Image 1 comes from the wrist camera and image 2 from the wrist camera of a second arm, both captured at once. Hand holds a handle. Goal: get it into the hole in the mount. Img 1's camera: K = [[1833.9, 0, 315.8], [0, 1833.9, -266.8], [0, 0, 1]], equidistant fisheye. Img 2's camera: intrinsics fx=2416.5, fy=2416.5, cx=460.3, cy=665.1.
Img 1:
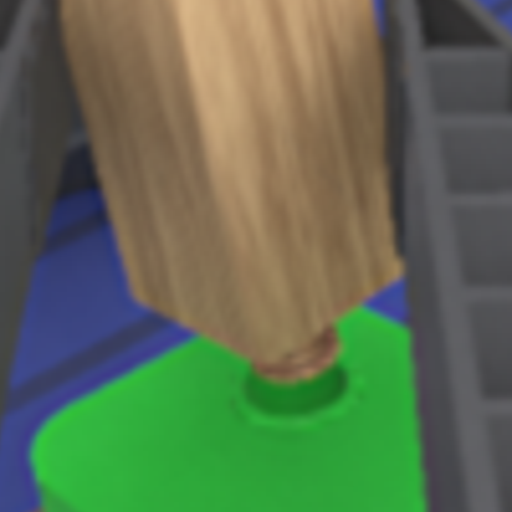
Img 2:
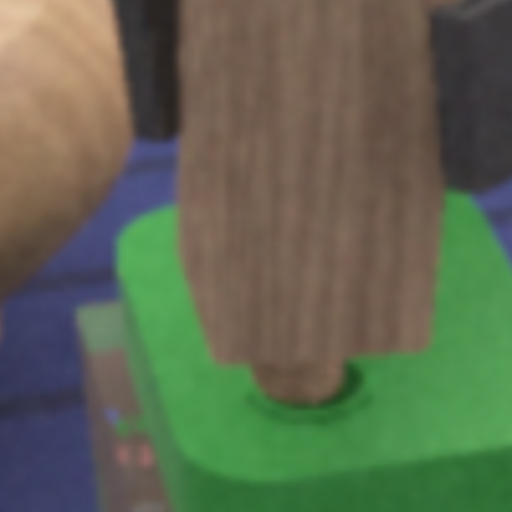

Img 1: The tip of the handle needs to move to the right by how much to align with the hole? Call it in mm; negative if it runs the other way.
-0.3
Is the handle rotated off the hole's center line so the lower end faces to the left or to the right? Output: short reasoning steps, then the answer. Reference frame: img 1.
Lower end at (295, 355)
30 mm back along its center line: (236, 109)
If it were straight, that would be at (267, 105)
The difference has a component of 30.9 px to the left
At about 10.3 px/mm, that's 30.9 / 10.3 = 3.0 mm
Its upper end leans asin(3.0 / 30) = 6° that way, so its lower end points to the right
Answer: Right
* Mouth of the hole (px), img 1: (295, 383)
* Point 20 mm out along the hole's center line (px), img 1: (277, 222)
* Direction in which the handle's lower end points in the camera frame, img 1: [0.18, 0.94, 0.28]
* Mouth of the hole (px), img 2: (310, 380)
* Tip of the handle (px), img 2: (296, 377)
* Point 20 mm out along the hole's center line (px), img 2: (303, 213)
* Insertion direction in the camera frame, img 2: [0.00, 0.77, 0.64]
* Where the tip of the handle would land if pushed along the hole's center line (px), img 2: (297, 392)
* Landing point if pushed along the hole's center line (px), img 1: (296, 369)
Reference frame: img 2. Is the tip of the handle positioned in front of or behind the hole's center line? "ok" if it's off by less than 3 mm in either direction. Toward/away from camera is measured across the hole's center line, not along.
ok
